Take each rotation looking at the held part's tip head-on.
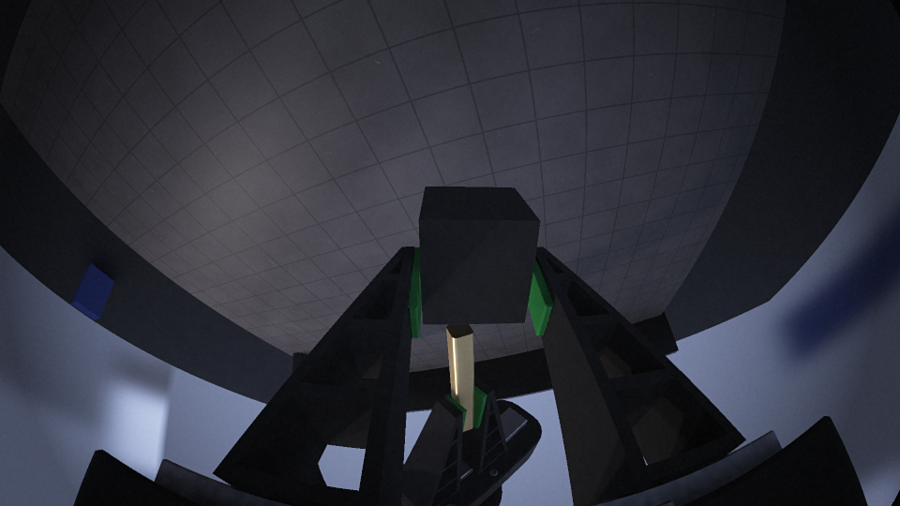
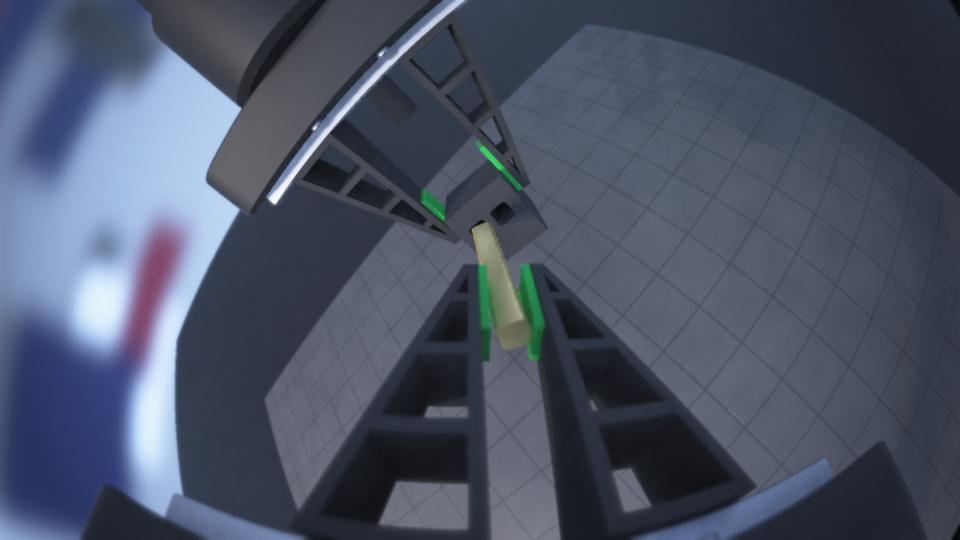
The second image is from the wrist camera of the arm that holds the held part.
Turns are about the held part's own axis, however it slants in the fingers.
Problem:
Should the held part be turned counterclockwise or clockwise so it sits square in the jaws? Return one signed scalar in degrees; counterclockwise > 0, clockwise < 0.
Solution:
22
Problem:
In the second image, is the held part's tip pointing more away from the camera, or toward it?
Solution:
away
